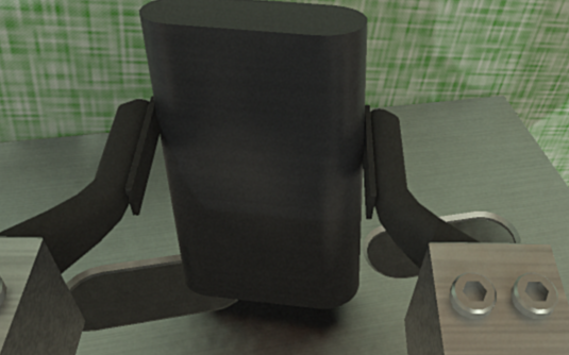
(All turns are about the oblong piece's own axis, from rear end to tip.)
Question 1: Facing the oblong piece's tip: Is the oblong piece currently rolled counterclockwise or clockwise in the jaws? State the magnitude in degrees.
Counterclockwise, 11°
